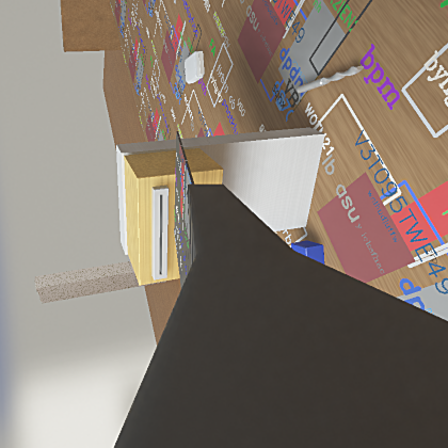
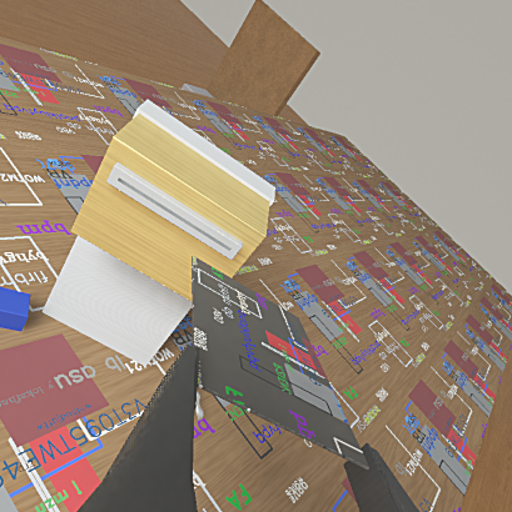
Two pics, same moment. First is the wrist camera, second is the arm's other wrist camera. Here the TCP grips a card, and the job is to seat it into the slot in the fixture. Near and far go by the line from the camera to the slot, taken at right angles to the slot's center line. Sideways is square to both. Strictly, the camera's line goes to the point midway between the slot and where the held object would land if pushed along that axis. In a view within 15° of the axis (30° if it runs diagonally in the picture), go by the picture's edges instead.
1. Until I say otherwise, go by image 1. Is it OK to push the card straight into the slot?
No. Swing the card's rear end 11 deg right and 10 deg away from the camera, pivoting on its leading end. Shift the card 22.0 mm left and 33.3 mm away from the camera. Then push it straight in.
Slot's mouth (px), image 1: x=161, y=236
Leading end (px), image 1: x=176, y=184
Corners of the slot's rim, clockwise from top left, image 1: x=160, y=196, x=162, y=195, x=161, y=273, x=159, y=273
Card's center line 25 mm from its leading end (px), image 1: x=179, y=204
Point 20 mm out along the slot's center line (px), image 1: x=171, y=256
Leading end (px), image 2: x=247, y=288
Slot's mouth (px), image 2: x=176, y=215
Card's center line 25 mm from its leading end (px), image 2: x=255, y=315
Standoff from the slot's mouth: 15.2 mm
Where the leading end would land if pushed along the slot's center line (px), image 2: x=250, y=269
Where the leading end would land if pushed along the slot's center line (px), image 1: x=166, y=173
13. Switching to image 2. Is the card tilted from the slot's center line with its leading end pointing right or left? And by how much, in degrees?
8 deg left
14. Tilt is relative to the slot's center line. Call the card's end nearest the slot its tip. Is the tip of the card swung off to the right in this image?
No.
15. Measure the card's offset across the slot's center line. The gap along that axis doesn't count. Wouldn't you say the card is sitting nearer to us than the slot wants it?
No
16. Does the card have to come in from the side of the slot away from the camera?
Yes
